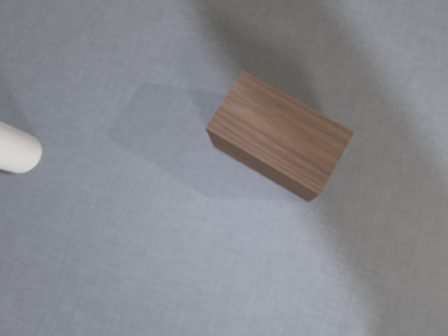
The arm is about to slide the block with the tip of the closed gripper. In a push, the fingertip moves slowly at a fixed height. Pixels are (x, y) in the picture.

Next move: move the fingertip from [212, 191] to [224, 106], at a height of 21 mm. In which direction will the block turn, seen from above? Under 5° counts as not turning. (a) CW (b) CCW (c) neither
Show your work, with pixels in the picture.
In the picture, it goes mostly up.
The center of mass is at [277, 139].
The push's line passes left of the center of mass.
Pushing up, left of the center of mass, turns it clockwise.
Answer: a
